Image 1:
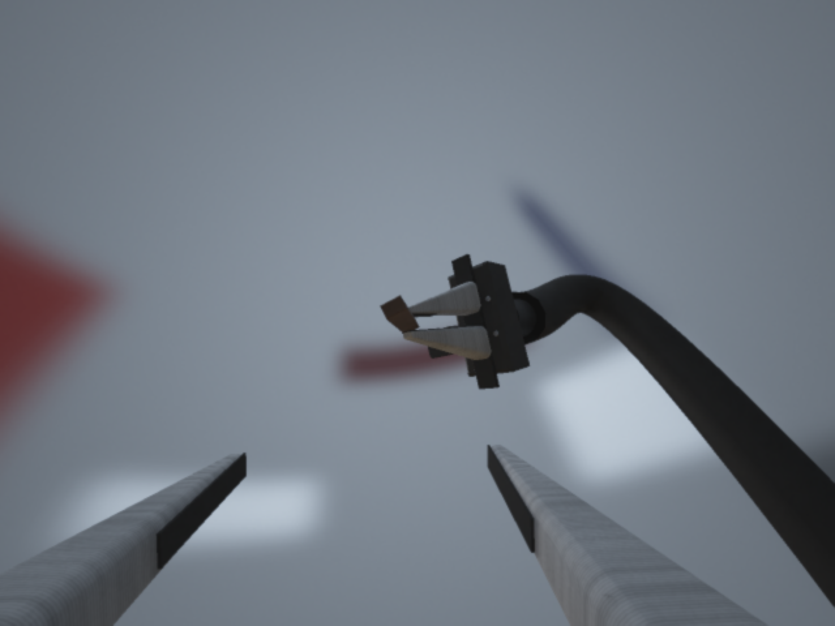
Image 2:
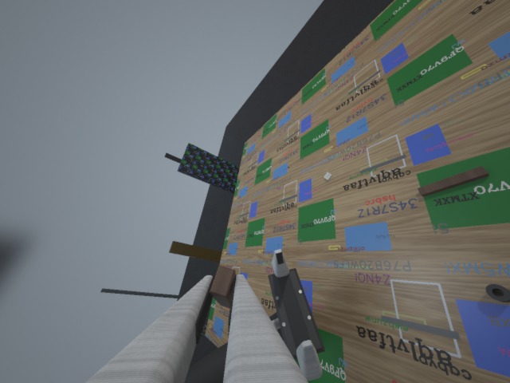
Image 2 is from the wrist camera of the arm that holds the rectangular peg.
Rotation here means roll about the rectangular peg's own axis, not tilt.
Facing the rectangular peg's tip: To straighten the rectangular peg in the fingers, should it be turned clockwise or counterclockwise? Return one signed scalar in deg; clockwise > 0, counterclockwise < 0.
17
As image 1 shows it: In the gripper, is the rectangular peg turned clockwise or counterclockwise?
counterclockwise
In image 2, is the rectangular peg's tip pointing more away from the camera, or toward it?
away
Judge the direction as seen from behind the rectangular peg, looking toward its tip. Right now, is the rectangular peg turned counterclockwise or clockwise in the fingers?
clockwise
